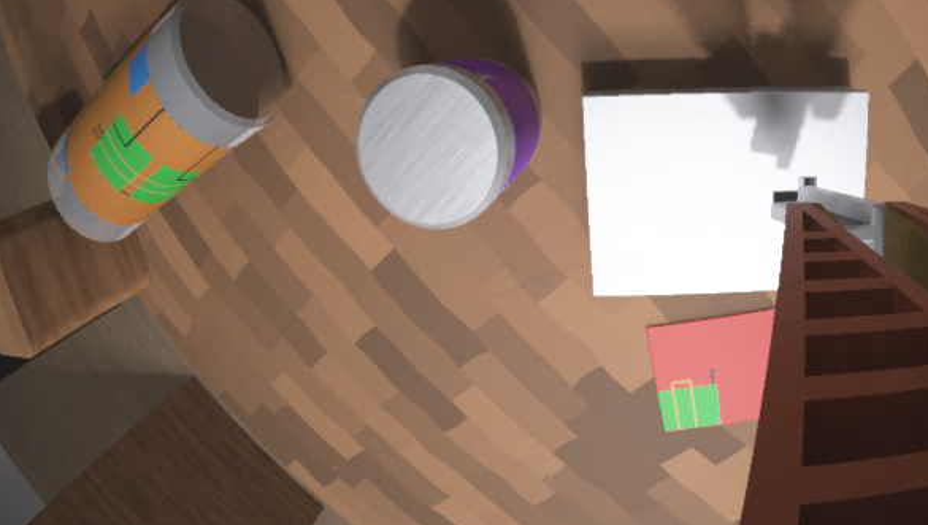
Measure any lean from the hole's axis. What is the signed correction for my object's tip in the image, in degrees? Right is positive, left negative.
14°
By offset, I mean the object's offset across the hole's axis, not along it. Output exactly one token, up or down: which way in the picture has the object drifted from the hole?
up
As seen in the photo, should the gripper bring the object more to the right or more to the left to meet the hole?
It should bring it more to the right.
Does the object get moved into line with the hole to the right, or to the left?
right
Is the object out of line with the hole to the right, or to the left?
left
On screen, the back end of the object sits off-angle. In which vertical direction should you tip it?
Down
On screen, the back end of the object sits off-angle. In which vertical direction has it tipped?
Up
